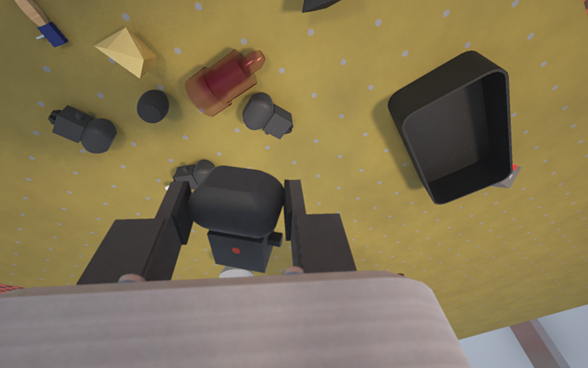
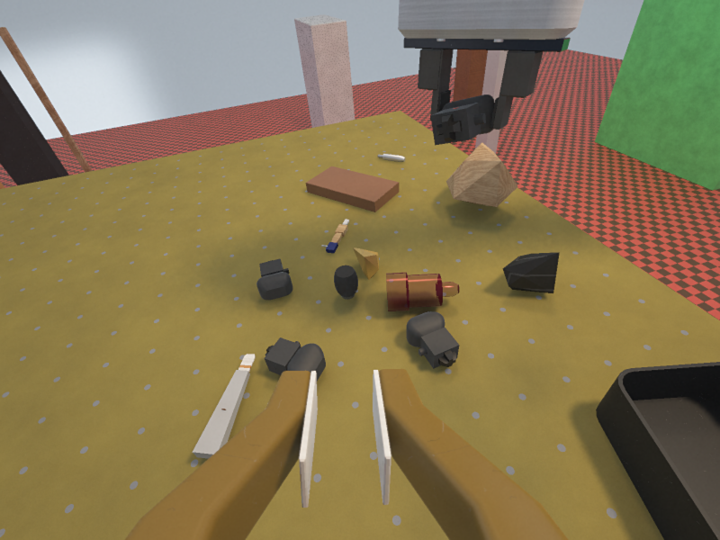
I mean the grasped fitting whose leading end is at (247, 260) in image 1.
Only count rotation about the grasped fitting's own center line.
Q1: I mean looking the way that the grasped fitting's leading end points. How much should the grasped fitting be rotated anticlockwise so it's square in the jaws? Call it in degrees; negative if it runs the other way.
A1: +15.9

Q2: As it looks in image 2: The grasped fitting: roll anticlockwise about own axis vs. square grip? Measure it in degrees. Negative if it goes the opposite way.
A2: +15.9

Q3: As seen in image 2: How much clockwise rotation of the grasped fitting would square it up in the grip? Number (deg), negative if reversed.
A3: +15.9

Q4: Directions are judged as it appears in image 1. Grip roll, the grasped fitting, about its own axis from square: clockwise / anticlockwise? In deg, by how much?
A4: Clockwise, 15.9°
